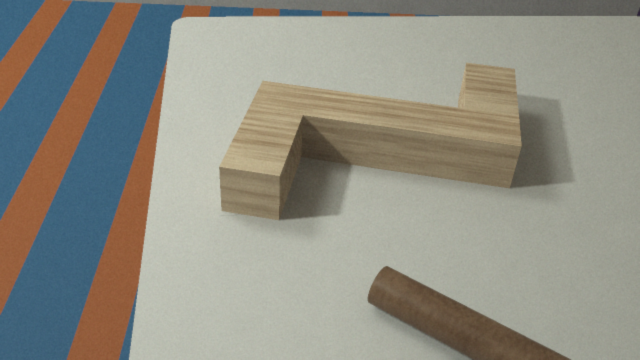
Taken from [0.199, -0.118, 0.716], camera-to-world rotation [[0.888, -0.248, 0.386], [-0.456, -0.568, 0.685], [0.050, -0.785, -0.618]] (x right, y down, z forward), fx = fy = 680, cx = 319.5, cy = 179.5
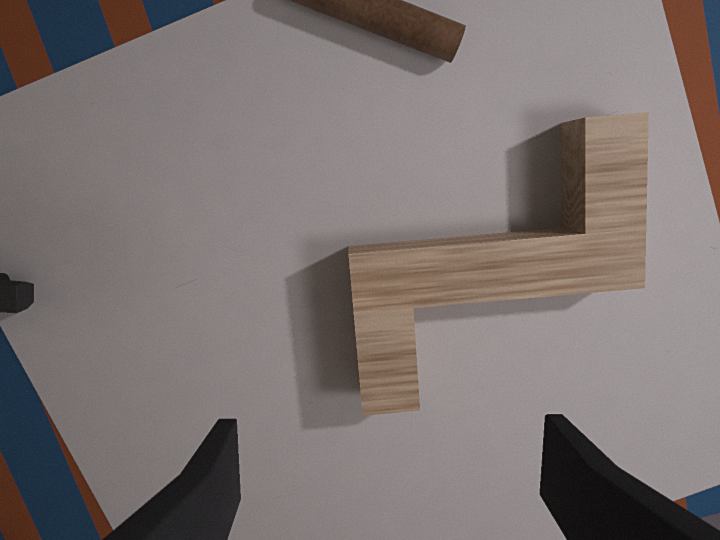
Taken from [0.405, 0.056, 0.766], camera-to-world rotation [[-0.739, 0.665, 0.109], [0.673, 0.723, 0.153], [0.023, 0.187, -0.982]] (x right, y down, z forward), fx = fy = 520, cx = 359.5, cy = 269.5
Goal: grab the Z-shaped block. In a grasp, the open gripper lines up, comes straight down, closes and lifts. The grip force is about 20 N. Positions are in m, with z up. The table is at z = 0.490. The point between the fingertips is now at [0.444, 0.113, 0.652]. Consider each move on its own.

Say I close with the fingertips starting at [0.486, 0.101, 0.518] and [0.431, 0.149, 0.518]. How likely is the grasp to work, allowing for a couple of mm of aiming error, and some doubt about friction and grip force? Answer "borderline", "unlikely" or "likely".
borderline

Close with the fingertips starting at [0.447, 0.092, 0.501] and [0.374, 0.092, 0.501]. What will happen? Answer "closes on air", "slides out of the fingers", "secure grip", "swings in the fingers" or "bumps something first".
slides out of the fingers

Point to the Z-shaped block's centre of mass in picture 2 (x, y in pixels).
[490, 266]

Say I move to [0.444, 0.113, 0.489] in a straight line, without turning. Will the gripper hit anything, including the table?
Yes

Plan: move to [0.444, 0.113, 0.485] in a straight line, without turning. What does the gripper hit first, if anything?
The Z-shaped block

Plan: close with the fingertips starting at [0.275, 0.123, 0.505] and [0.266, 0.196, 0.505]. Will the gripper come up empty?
Yes.

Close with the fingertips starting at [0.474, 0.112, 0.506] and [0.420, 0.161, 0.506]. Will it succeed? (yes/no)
yes

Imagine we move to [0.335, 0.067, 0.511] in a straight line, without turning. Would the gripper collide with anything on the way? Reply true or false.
false

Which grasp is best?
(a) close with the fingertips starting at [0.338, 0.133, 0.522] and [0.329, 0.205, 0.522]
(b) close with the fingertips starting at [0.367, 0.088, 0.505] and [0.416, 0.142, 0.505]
(b)

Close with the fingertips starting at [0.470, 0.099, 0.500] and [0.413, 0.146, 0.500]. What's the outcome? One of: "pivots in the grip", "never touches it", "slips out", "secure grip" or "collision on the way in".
collision on the way in

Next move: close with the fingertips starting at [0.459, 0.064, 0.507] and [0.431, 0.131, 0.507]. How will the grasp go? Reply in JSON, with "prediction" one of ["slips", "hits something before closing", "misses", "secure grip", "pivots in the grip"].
{"prediction": "hits something before closing"}

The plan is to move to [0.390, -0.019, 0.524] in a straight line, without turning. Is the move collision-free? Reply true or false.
true

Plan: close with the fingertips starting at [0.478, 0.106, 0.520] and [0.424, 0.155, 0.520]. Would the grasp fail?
Yes

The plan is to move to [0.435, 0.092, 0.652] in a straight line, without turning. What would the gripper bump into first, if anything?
Nothing
